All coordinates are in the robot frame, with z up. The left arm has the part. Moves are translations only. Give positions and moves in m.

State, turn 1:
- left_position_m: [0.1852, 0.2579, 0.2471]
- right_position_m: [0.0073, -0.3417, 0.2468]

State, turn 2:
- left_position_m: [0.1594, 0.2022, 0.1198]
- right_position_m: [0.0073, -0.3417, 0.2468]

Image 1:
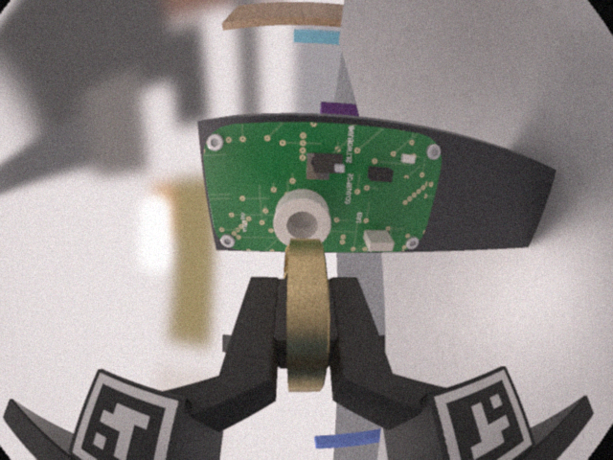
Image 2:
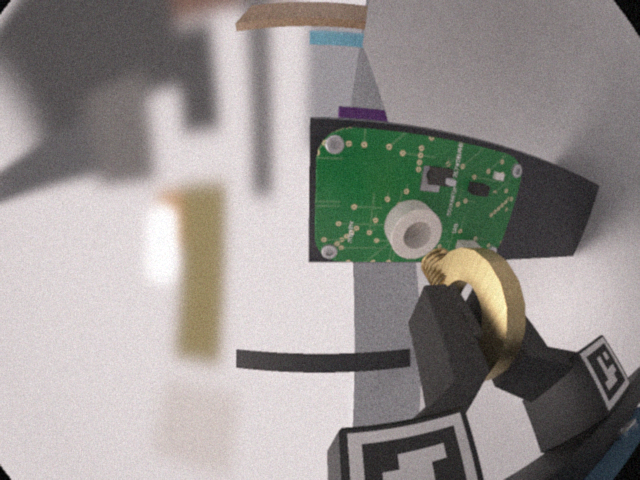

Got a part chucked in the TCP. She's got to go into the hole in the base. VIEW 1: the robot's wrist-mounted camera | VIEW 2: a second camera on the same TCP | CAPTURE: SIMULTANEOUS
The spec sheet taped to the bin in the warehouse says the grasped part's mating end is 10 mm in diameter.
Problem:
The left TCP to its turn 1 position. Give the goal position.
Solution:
[0.1852, 0.2579, 0.2471]
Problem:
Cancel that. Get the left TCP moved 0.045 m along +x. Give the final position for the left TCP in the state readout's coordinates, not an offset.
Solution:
[0.2044, 0.2022, 0.1198]
